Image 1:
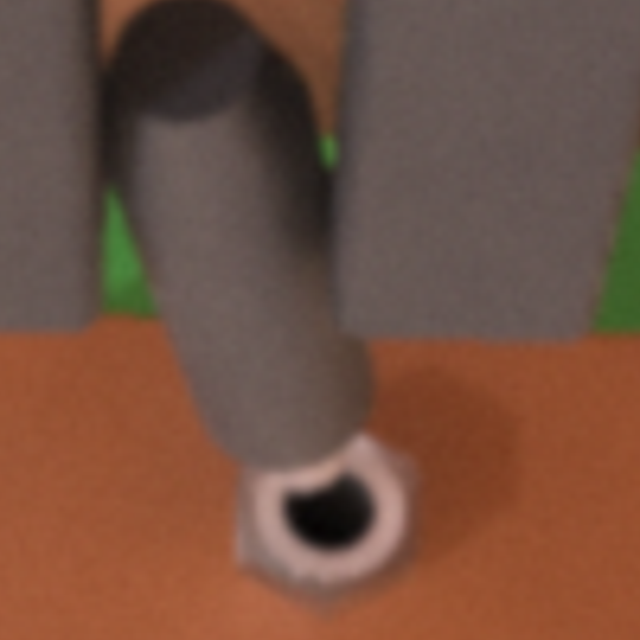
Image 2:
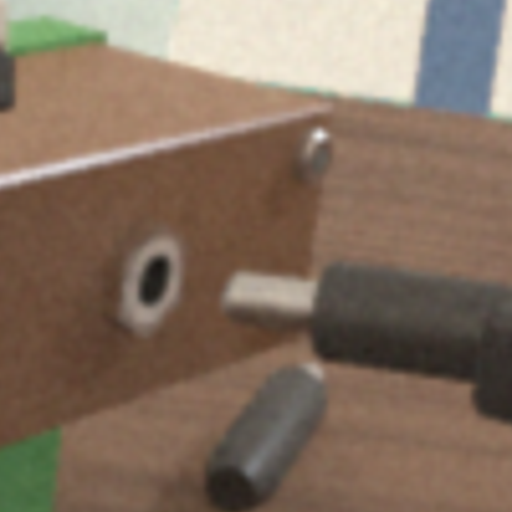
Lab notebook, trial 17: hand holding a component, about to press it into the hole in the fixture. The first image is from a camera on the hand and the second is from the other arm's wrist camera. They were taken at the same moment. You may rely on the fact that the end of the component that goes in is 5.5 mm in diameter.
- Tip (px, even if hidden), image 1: (304, 451)
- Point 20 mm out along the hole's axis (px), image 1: (355, 361)

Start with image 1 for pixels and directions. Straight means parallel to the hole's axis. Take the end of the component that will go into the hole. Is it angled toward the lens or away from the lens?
Away from the lens

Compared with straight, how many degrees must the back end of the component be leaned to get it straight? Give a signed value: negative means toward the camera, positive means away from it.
+7.8°
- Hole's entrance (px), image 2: (154, 280)
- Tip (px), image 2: (230, 297)
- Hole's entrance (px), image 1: (329, 509)

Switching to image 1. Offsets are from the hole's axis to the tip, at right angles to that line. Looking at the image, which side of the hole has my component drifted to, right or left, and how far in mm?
Left, 2 mm

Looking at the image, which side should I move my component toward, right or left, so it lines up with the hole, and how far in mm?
Right, 2 mm
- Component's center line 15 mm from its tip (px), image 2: (365, 316)
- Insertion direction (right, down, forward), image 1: [-0.05, 0.53, 0.85]
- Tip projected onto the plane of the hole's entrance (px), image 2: (165, 276)

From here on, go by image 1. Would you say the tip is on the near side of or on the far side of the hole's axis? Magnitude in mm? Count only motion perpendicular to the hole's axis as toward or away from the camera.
0 mm

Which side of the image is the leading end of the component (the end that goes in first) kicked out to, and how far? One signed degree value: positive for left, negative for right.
-8.9°

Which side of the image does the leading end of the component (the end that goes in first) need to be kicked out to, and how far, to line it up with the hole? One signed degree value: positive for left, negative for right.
8.9°
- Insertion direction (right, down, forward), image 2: [-0.77, -0.29, 0.57]
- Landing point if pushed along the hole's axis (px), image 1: (295, 509)
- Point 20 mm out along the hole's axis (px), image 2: (314, 332)
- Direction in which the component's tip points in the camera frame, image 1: [0.13, 0.43, 0.89]
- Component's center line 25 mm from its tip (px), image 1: (256, 291)

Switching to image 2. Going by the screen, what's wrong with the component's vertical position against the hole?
It's high
